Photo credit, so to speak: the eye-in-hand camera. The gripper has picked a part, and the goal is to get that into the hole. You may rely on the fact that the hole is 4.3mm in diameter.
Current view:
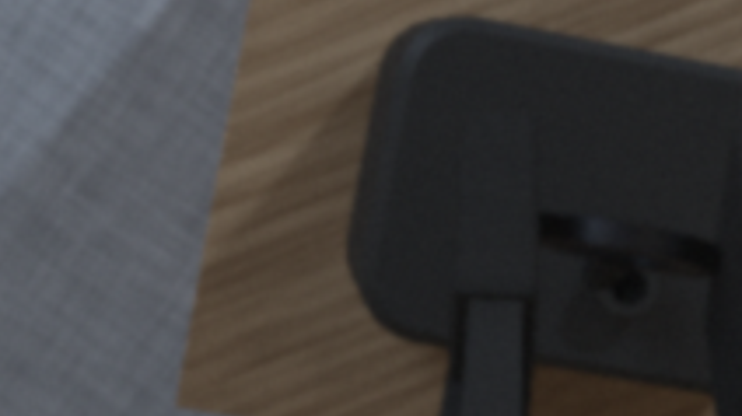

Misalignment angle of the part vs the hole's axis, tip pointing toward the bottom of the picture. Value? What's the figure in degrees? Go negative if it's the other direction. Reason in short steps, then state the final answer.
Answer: Tip at (598, 272)
30 mm back along its center line: (622, 248)
If it were straight, that would be at (663, 315)
The difference has a component of 65.7 px toward the top of the picture
At about 10.91 px/mm, that's 65.7 / 10.91 = 6.0 mm
Its rear end leans asin(6.0 / 30) = 12° that way, so its tip points toward the bottom of the picture
=> 12
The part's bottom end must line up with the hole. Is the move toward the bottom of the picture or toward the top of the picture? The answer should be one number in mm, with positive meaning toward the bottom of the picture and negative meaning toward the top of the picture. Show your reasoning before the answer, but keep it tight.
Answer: Tip at (598, 272), hole at (629, 287)
Gap along the axis ≈ 7.7 mm
Pushed straight in, it lands at (585, 264)
Its miss has a component of 23.9 px toward the top of the picture
Scale that way ≈ 8.89 px/mm
Offset = 23.9 / 8.89 = 2.7 mm
=> 2.7
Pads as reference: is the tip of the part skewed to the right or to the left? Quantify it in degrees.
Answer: 0°
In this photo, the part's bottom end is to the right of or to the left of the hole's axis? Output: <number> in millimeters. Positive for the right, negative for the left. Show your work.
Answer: Tip at (598, 272), hole at (629, 287)
Gap along the axis ≈ 7.7 mm
Pushed straight in, it lands at (585, 264)
Its miss has a component of 44.4 px to the left
Scale that way ≈ 8.84 px/mm
Offset = 44.4 / 8.84 = 5.0 mm
=> -5.0
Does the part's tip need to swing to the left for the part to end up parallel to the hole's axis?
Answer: yes
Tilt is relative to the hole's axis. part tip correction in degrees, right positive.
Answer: -7
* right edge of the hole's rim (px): (648, 287)
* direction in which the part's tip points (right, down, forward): [0.03, 0.12, 0.99]
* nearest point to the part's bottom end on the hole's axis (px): (644, 297)
